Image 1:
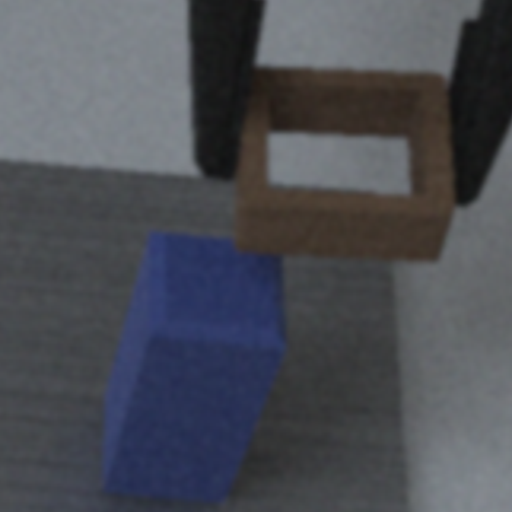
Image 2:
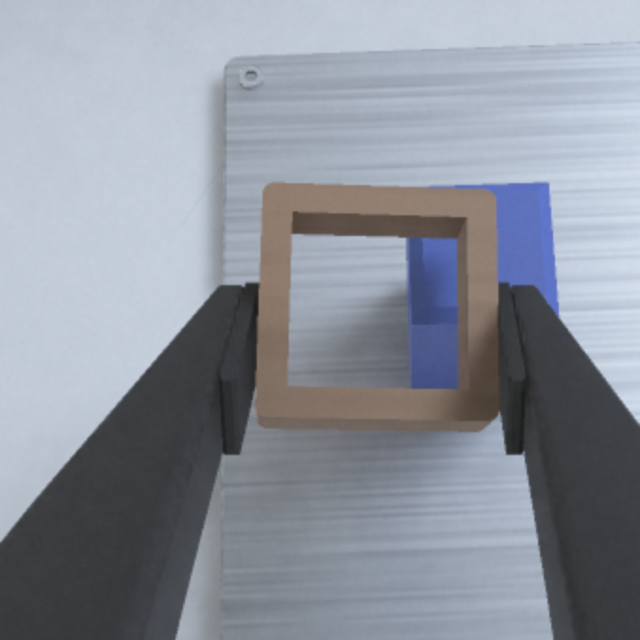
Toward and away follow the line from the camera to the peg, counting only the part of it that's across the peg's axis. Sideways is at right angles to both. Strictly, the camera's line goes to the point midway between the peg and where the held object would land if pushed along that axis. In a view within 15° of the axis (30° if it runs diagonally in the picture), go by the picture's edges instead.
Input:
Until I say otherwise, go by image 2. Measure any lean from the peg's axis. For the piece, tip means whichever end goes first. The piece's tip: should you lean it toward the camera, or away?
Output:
toward
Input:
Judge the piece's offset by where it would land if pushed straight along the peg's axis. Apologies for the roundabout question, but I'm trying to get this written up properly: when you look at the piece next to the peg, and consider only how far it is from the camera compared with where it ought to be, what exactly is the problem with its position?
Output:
It's too close to the camera
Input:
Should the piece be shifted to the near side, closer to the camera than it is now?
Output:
No
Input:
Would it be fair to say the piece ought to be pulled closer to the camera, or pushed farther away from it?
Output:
pushed
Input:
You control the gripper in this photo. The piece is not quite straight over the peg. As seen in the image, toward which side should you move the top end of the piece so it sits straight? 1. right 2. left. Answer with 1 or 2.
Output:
2
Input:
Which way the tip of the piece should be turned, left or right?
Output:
It should be turned to the right.
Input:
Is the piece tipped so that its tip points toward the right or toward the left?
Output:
Its tip points toward the left.
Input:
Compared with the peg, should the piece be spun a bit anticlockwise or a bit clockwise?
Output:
anticlockwise
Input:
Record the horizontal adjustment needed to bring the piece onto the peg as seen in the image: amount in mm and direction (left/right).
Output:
14.6 mm right
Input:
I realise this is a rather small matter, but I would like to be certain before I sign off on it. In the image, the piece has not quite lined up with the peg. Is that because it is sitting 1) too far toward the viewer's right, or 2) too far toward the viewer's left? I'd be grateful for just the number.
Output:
2
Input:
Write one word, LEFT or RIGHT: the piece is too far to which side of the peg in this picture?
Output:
LEFT
